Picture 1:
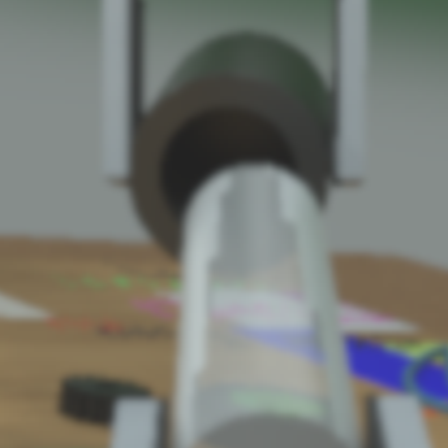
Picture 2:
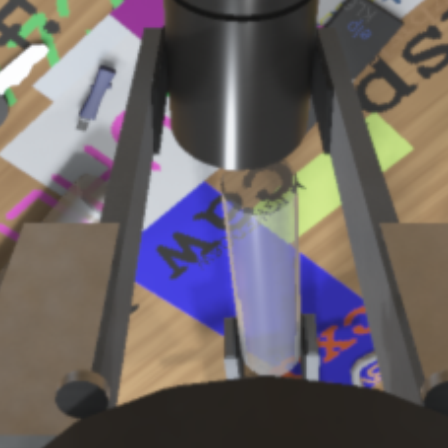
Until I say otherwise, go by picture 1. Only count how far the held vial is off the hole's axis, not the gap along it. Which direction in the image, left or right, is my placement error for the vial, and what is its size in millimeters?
Right, 6.0 mm
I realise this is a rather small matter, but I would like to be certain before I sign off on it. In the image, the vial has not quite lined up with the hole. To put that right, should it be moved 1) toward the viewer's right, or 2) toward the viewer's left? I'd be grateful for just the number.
2
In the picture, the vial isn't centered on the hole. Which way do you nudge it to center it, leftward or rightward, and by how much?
Leftward, 6.0 mm
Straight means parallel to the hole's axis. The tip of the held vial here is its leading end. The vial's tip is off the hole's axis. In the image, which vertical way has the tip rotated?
Up
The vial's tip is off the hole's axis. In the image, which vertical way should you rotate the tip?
Down
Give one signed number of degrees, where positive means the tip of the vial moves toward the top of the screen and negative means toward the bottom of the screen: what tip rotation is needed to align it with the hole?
-4
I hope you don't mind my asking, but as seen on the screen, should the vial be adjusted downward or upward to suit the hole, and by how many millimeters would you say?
Upward, 3.1 mm
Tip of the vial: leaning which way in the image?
Left
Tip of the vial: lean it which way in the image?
Right
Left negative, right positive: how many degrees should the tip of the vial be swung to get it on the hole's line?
4°
